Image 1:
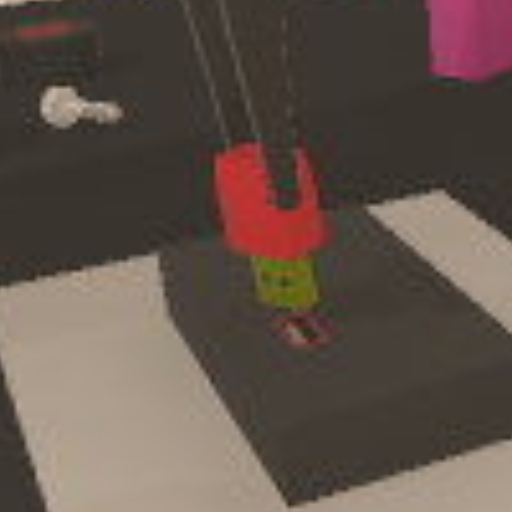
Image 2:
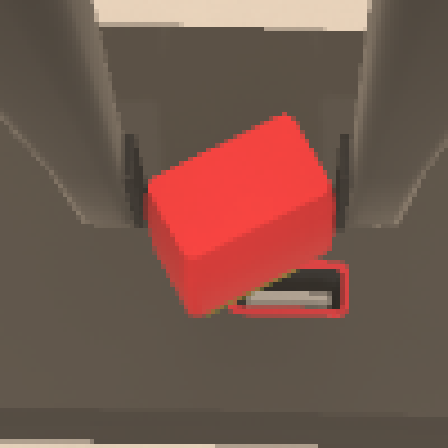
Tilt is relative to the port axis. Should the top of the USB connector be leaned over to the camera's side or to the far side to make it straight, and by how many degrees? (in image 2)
To the far side, 4 degrees.
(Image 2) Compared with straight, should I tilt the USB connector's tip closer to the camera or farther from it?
Closer to the camera.
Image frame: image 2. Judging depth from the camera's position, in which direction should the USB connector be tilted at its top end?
Away from the camera's position
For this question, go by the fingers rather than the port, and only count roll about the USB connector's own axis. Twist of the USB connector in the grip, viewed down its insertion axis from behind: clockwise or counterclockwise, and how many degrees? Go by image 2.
Counterclockwise 28°
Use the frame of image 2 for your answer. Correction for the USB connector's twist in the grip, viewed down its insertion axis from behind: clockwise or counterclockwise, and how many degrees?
Clockwise 28°
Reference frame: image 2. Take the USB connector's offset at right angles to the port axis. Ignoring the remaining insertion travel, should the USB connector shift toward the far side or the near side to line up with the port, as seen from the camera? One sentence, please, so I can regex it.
It should shift toward the far side.
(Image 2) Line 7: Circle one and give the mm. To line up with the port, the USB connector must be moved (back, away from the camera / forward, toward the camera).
Back, away from the camera, 0.9 mm
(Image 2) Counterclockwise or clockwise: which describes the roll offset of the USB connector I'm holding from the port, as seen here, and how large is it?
Counterclockwise, 28°.
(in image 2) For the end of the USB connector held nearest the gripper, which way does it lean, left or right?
left
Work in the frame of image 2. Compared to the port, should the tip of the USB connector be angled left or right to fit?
Left.
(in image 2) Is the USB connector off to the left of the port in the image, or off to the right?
It's off to the left.
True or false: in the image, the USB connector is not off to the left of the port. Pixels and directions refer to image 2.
False
